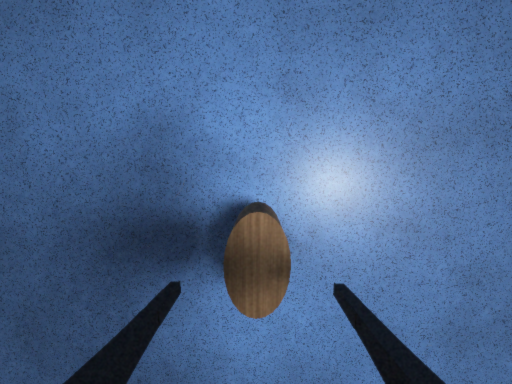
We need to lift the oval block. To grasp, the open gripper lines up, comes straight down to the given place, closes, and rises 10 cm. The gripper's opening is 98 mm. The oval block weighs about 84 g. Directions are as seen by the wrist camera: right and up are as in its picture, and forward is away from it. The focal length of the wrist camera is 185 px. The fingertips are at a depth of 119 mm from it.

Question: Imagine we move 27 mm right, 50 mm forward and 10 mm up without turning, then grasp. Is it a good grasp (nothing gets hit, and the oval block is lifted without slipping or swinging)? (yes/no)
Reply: no

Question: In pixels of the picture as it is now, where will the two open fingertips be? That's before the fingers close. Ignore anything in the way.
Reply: (232, 248) and (340, 249)

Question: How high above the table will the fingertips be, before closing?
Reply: 11 mm

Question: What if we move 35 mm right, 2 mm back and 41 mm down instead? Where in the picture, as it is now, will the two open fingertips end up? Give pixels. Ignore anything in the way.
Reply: (234, 352) and (389, 354)

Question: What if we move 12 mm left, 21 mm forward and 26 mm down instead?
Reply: (176, 307) and (305, 308)
